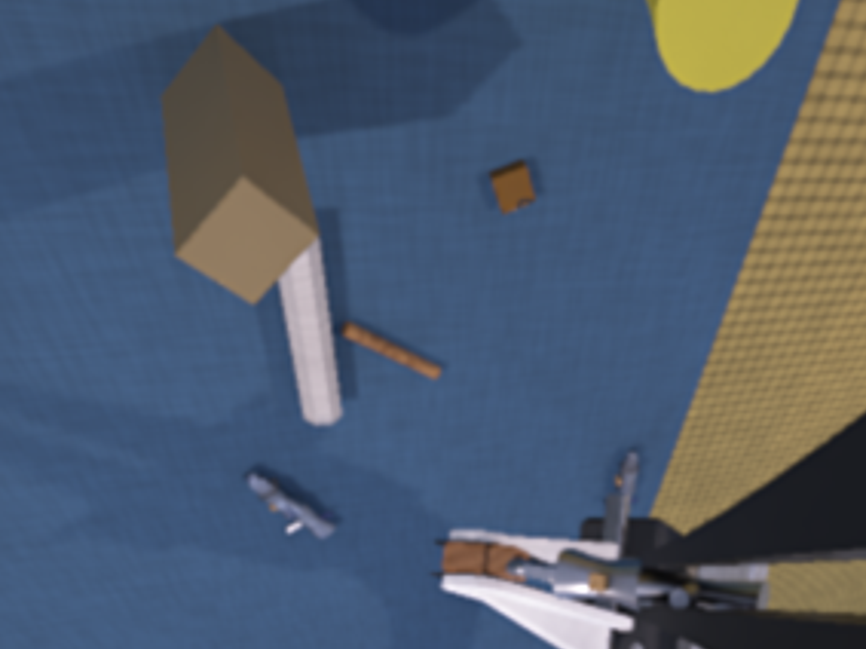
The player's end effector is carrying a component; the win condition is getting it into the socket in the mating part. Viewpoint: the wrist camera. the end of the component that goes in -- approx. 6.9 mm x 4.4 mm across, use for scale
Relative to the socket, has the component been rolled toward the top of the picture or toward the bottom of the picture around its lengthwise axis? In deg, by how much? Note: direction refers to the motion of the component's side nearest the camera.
Unclear from this view: probably between 35.0 degrees up and 24.0 degrees down. A closer look or another angle would help.
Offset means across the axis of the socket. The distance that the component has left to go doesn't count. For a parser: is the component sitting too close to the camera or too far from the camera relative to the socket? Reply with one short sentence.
It is too close to the camera.
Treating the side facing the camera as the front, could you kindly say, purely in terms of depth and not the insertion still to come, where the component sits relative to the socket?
In front of it
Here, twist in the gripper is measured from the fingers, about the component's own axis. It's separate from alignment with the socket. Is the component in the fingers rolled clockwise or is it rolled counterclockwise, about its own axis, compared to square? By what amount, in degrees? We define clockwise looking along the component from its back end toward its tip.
Unclear from this view: somewhere between 10.0 degrees clockwise and 48.0 degrees counterclockwise. A closer look or another angle would help.
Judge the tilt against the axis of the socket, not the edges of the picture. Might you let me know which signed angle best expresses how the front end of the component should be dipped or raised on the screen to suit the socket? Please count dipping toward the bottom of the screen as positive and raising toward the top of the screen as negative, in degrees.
+4.0°
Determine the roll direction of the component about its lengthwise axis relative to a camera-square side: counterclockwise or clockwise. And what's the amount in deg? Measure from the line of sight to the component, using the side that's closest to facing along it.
Hard to tell from this view: probably between 2.0 degrees clockwise and 56.0 degrees counterclockwise. A closer look or another angle would help.
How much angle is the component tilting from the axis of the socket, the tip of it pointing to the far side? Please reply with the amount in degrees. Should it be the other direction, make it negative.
2.4
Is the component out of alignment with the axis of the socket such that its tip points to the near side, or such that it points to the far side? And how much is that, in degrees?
Far side, 2.4 degrees
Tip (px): (512, 566)
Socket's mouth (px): (519, 563)
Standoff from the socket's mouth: 3.0 mm
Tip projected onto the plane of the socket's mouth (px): (503, 565)
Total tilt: 4.7 degrees
